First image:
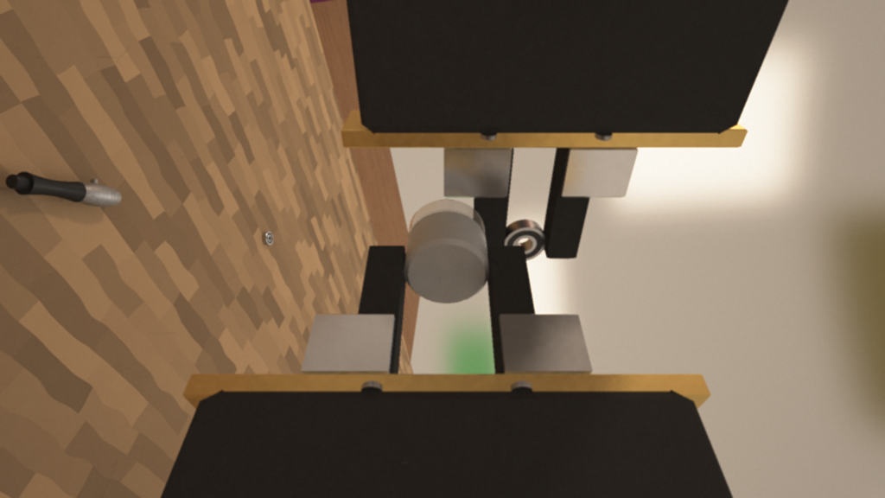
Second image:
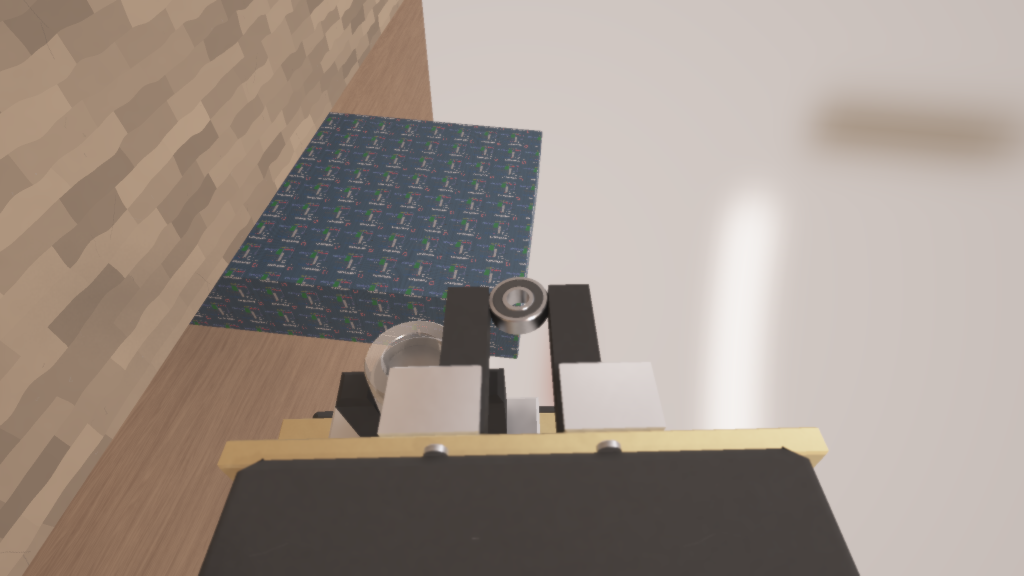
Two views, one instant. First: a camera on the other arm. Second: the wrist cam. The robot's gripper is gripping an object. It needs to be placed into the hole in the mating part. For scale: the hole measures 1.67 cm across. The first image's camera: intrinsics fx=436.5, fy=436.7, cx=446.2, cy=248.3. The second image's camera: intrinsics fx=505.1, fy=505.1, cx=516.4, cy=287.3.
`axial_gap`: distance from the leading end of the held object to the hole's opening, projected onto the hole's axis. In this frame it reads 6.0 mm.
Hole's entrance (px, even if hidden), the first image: (446, 231)
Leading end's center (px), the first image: (524, 245)
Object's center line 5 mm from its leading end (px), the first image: (522, 237)
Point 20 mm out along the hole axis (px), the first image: (446, 202)
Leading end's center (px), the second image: (519, 311)
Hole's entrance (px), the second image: (412, 356)
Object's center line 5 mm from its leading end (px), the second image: (518, 299)
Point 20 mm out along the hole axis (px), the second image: (399, 308)
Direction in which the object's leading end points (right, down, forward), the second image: [0.08, 0.67, 0.74]
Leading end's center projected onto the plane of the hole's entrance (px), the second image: (519, 324)
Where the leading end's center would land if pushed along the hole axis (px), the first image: (527, 254)
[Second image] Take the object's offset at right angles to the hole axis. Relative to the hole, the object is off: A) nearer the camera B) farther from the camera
B
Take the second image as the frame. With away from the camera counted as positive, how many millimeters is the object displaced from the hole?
5.5 mm
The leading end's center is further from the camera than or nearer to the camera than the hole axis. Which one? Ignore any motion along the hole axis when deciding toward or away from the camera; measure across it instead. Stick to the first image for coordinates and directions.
Further
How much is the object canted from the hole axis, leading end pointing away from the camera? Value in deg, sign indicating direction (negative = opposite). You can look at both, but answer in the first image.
2
